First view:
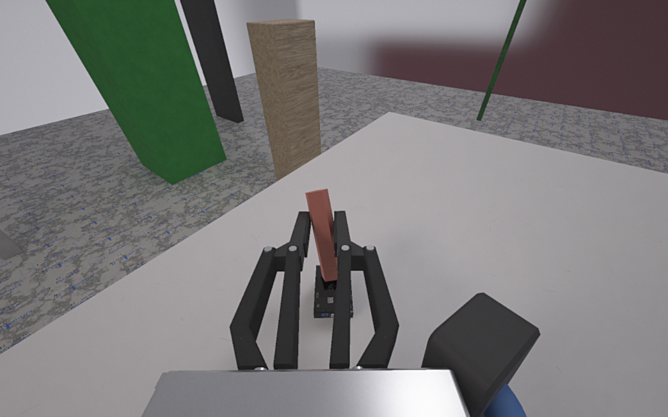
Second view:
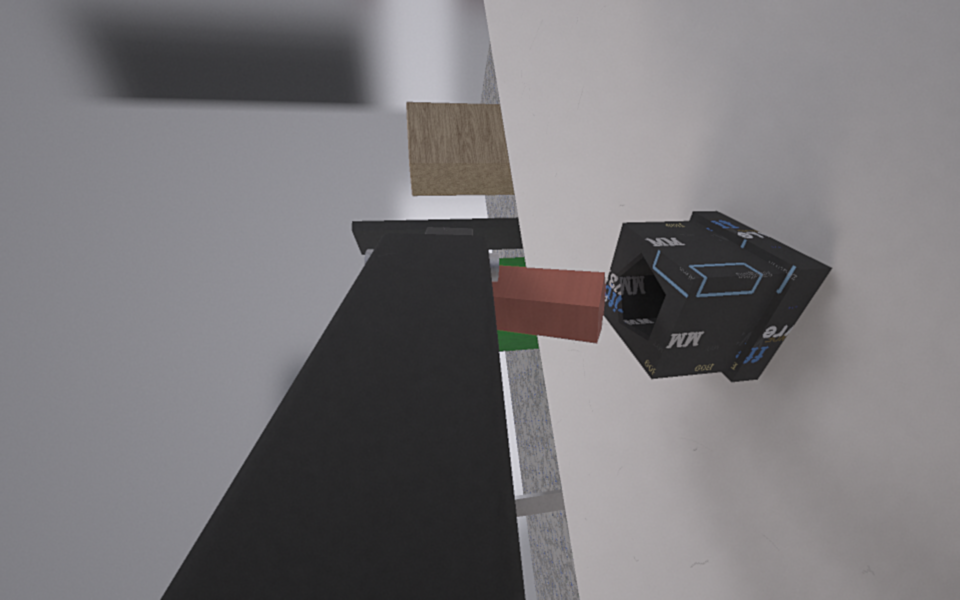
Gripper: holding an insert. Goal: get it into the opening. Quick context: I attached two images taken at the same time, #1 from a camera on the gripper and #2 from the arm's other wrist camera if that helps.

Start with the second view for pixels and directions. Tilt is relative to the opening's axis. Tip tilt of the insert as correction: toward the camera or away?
As correction, the tip should be tilted 32.0° away from the camera.
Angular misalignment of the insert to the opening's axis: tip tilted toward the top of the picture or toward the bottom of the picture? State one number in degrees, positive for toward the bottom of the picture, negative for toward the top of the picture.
9.6
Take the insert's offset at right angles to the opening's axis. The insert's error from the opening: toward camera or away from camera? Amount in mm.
Toward camera, 3.2 mm.
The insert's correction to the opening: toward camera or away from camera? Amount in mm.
Away from camera, 3.2 mm.
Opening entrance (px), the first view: (332, 280)
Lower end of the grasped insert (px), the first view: (332, 276)
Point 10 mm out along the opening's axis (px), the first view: (332, 273)
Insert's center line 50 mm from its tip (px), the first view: (320, 214)
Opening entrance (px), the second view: (636, 297)
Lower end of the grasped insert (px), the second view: (601, 308)
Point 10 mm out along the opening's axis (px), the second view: (600, 299)
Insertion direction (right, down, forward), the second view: [0.99, -0.06, 0.15]
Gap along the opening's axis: 11.6 mm
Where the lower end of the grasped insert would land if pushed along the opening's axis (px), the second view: (644, 305)
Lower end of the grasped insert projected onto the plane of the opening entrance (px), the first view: (333, 284)
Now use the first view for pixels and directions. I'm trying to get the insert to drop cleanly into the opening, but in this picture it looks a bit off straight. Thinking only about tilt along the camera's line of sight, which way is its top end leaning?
Away from the camera
